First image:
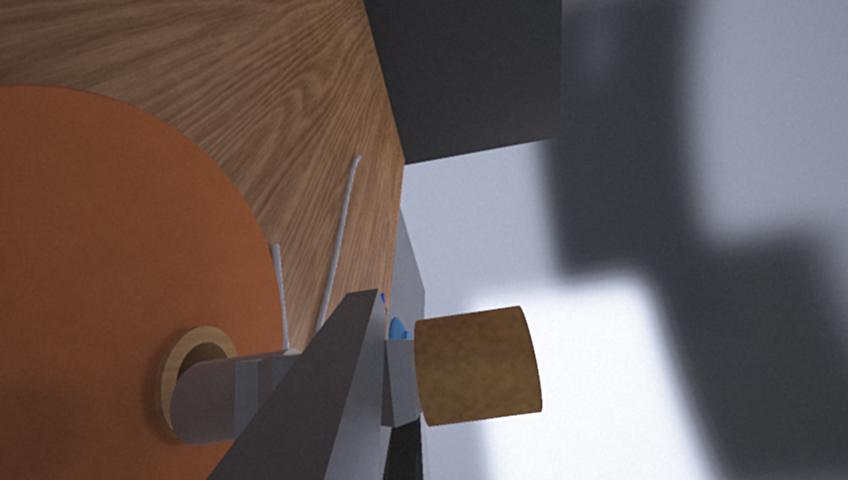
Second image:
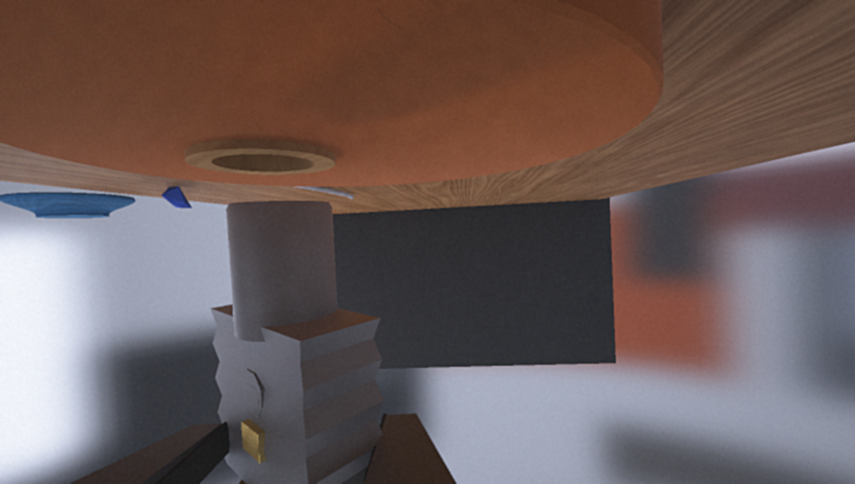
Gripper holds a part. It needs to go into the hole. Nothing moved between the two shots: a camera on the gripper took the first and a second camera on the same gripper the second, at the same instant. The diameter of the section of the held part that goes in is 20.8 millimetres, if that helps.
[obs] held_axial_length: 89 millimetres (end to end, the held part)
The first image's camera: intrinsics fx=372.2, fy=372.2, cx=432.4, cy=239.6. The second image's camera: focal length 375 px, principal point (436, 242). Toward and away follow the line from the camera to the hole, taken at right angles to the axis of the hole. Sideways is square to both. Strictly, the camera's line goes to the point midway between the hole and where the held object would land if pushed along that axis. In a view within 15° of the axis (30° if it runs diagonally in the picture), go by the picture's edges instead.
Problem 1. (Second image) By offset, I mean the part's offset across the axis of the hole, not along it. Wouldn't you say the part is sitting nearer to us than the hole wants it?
Yes
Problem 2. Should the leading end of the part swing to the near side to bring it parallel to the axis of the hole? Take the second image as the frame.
no
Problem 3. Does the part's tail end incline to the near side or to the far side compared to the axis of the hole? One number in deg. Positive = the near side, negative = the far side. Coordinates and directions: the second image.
-2
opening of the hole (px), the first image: (205, 380)
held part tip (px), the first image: (198, 402)
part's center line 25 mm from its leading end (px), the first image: (287, 389)
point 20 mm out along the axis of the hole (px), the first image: (264, 372)
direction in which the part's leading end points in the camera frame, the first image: [-0.98, 0.16, 0.07]
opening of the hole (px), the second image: (266, 164)
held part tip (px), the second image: (281, 203)
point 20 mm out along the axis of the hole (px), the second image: (271, 243)
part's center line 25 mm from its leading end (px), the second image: (288, 318)
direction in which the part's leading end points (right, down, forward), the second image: [-0.03, -1.00, -0.06]
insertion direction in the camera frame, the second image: [-0.05, -1.00, -0.03]
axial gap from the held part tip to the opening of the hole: 11.5 mm
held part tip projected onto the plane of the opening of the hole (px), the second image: (278, 149)
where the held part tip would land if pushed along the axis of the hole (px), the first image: (160, 406)
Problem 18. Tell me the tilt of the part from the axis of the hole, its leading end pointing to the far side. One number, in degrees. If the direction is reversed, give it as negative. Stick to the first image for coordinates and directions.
-2
